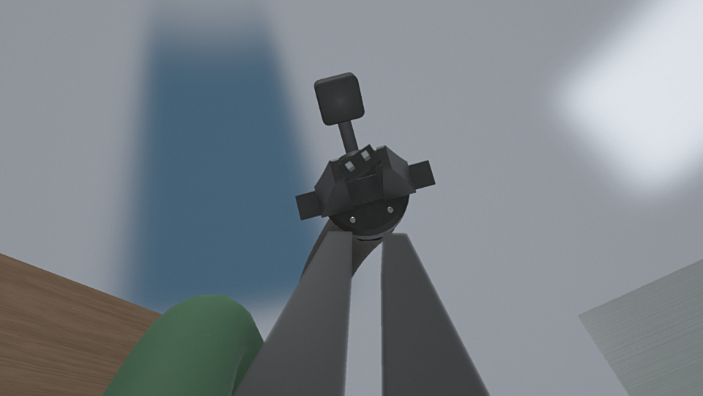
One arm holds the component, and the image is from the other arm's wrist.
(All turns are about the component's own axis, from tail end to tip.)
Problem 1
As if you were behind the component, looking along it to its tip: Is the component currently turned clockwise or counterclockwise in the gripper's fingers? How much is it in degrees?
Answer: clockwise, 19 degrees
